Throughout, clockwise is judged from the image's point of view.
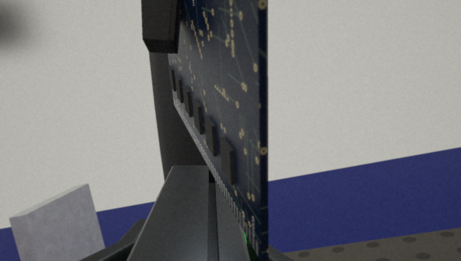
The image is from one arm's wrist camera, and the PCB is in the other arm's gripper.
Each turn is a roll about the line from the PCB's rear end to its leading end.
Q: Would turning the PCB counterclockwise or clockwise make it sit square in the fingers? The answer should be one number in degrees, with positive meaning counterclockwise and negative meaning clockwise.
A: -18
